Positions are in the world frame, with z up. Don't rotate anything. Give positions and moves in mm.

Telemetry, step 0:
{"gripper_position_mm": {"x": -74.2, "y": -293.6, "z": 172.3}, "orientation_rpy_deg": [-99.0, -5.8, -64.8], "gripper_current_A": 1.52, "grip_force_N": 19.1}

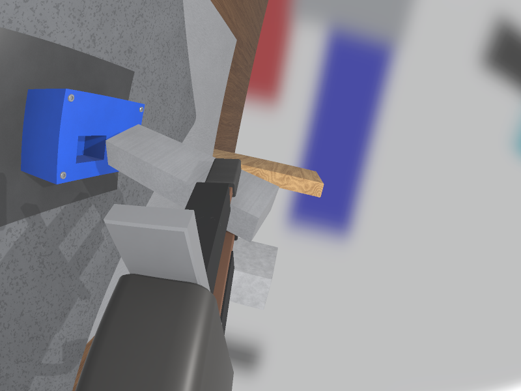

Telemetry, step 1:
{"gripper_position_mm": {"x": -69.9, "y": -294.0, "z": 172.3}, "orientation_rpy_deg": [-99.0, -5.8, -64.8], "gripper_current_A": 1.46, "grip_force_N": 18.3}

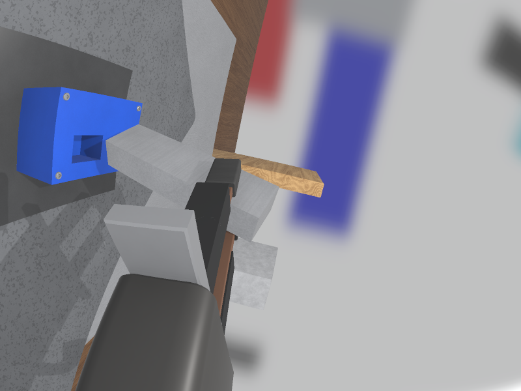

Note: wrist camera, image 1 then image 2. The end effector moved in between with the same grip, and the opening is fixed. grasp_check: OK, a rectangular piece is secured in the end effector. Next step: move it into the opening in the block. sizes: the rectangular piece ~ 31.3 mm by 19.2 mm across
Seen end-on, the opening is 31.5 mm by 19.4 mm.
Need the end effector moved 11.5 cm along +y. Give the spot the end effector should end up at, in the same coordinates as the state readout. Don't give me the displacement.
{"x": -69.9, "y": -179.0, "z": 172.3}
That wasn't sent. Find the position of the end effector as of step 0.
{"x": -74.2, "y": -293.6, "z": 172.3}
